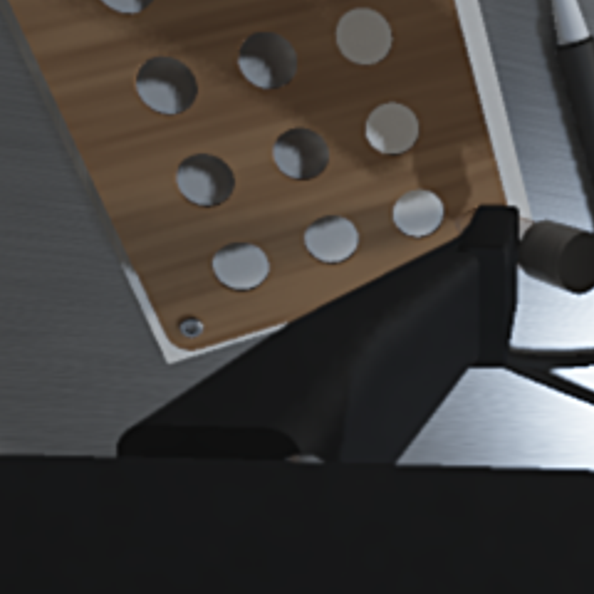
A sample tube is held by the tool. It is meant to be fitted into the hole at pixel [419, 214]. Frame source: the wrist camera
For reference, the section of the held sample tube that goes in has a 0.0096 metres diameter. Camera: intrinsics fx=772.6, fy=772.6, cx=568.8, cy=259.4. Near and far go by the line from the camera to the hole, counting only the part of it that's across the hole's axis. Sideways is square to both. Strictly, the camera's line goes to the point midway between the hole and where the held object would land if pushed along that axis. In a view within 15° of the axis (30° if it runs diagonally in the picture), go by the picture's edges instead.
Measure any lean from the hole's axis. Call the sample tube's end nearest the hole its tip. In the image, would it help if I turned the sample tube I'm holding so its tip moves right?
Yes
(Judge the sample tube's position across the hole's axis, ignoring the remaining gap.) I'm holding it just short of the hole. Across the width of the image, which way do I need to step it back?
To the left.
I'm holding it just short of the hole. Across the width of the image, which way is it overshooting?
To the right.
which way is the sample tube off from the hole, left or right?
right
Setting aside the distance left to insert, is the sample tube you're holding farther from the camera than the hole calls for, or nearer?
Farther
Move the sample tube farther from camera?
No
